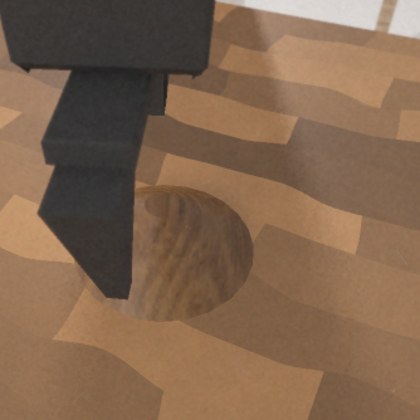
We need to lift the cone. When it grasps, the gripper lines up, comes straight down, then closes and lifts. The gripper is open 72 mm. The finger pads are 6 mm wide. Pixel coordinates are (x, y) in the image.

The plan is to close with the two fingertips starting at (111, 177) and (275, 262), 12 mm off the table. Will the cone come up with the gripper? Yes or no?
No
